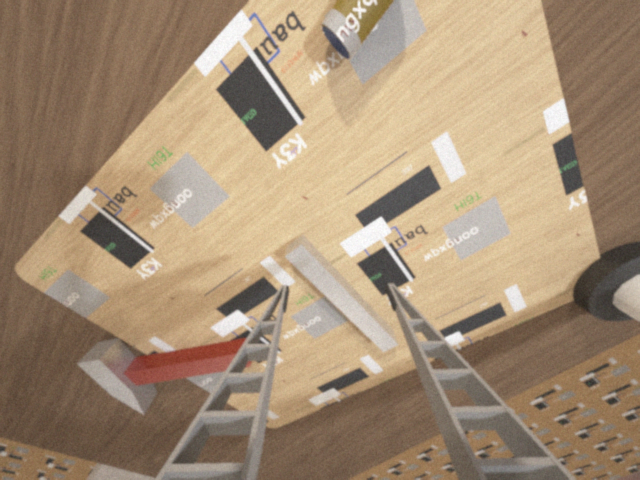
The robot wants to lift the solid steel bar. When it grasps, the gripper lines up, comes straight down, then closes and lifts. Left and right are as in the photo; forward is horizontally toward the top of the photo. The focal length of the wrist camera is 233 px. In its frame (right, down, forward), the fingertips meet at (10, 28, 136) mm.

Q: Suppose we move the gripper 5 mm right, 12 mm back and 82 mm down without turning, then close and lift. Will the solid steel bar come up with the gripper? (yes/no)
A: no
